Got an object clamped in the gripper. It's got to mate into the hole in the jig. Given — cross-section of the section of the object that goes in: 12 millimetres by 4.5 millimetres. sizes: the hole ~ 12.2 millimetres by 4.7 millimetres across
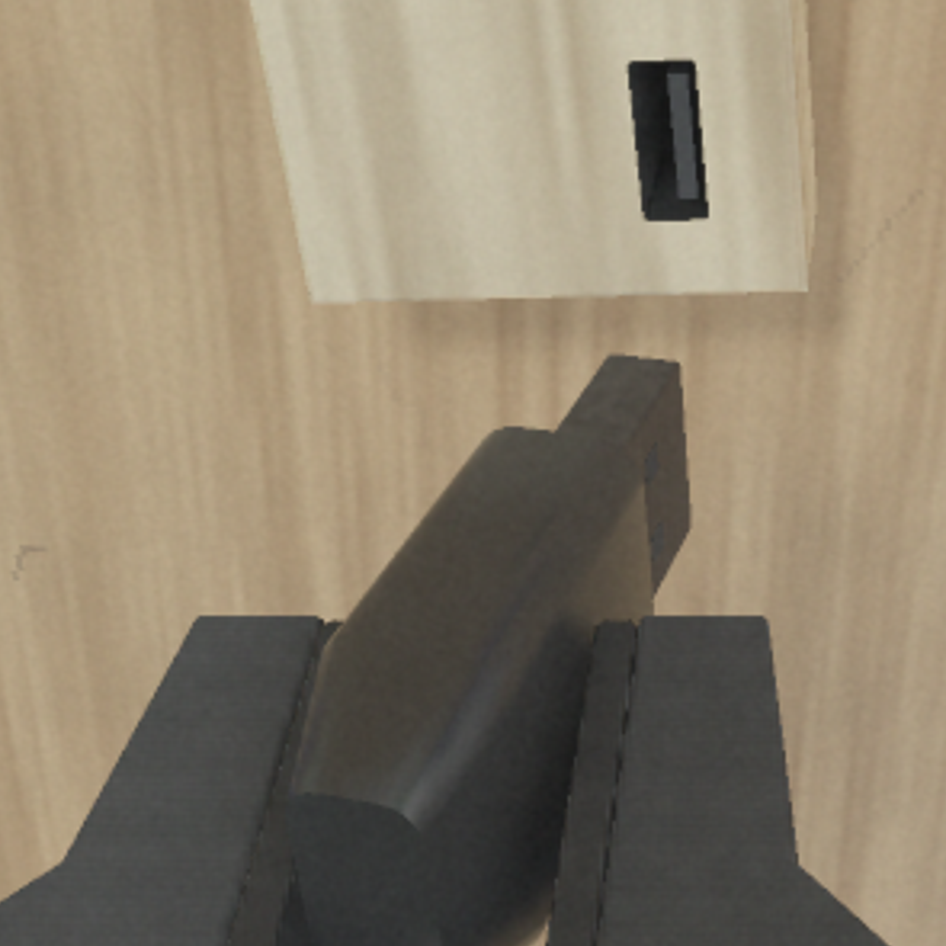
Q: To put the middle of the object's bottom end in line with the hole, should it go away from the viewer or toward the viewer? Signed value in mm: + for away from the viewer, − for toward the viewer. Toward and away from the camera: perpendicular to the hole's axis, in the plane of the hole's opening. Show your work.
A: Leading end at [651, 441], hole at [668, 142]
Gap along the axis ≈ 22.7 mm
Pushed straight in, it lands at [694, 260]
Its miss has a component of 107.6 px away from the viewer
Scale that way ≈ 12.64 px/mm
Offset = 107.6 / 12.64 = 8.5 mm
=> -8.5
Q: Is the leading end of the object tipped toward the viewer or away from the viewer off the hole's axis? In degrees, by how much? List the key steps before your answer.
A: If it were straight, the object would be seen about 35° from end-on
It's seen about 40° from end-on
Its rear end leans 40 - 35 = 5° away from the viewer, so its leading end points toward the viewer
=> 5 degrees toward
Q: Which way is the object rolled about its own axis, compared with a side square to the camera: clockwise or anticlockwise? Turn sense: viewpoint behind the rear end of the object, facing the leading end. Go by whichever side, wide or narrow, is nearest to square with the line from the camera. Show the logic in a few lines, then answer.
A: Across its leading end, its midline runs from [616, 436] to [687, 445]
Square to the camera, that would run from [619, 421] to [684, 460]
So it's rolled about 29° anticlockwise
=> Anticlockwise
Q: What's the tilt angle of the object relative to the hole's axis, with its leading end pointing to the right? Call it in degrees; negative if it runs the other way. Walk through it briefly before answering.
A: Leading end at [651, 441]
30 mm back along its center line: [417, 827]
If it were straight, that would be at [559, 834]
The difference has a component of 139.2 px to the left
At about 23.1 px/mm, that's 139.2 / 23.1 = 6.0 mm
Its rear end leans asin(6.0 / 30) = 12° that way, so its leading end points to the right
=> 12
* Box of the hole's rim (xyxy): [626, 59, 709, 221]
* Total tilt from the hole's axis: 12 degrees
